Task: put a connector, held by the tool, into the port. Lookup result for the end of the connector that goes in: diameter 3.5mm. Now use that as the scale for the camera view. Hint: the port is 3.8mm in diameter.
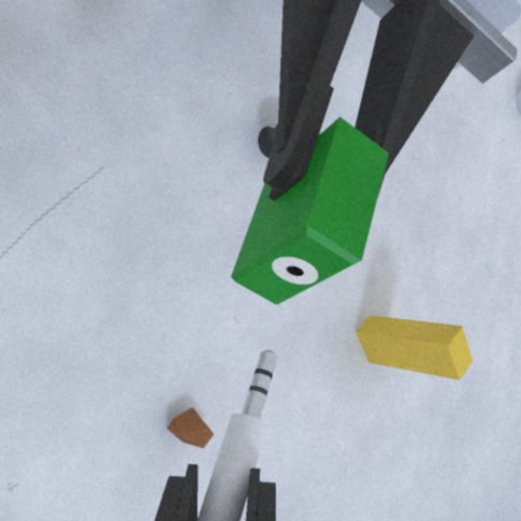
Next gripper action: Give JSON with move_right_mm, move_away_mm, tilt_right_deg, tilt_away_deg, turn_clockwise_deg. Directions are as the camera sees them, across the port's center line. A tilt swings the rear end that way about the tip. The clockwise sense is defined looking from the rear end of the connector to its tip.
{"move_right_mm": 0.0, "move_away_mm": 0.0, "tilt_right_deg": 0, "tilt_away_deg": 0, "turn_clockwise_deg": 0}
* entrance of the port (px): (295, 270)
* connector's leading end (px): (269, 352)
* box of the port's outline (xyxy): [286, 265, 303, 276]
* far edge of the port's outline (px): (293, 275)
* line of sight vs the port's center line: 59°
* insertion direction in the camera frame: [0.27, -0.87, 0.42]
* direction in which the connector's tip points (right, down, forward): [0.27, -0.87, 0.42]
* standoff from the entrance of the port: 19 mm
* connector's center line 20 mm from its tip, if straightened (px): (239, 452)
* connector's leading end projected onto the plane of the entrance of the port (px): (295, 270)
